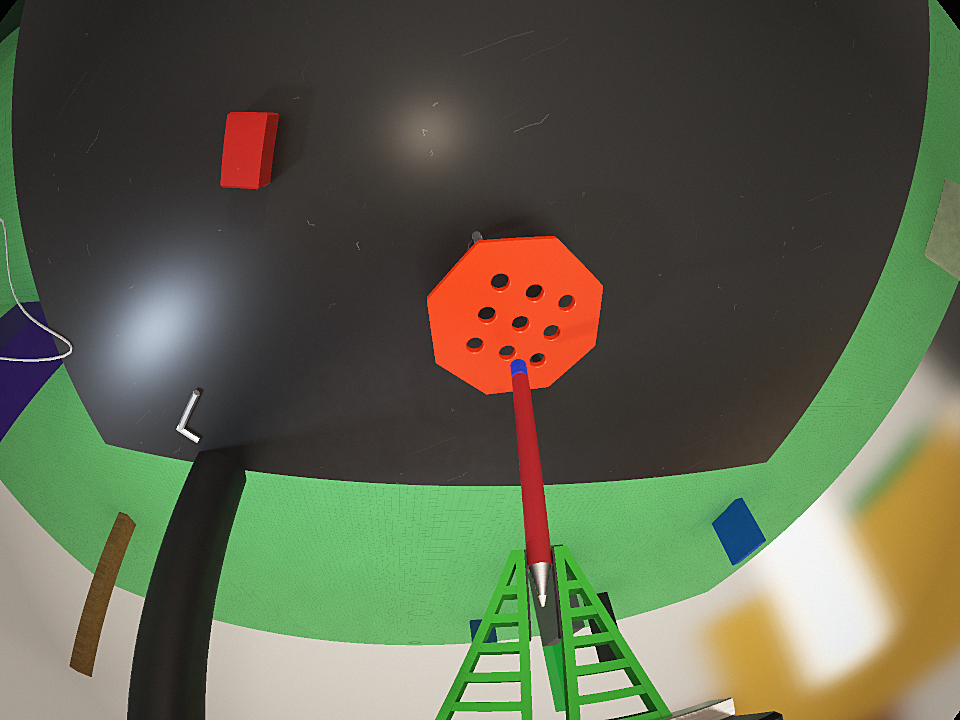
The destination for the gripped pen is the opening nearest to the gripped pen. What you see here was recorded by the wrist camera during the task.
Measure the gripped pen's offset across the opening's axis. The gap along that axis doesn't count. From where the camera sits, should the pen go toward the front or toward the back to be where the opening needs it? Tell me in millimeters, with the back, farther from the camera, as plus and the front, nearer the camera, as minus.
+1.5 mm
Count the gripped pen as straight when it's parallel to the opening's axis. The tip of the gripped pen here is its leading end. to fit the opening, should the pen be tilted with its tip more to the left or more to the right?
left
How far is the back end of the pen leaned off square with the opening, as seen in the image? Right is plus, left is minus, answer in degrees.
-7°
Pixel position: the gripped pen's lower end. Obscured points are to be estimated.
(518, 364)
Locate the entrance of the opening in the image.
(507, 353)
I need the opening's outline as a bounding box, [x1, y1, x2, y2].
[499, 346, 516, 360]
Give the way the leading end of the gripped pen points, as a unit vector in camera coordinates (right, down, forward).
[0.01, -0.62, 0.78]
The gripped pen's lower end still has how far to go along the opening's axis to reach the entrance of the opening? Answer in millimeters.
13.7 mm
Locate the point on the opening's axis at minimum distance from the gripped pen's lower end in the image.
(512, 368)
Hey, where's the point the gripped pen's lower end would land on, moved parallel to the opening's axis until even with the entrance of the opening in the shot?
(512, 349)
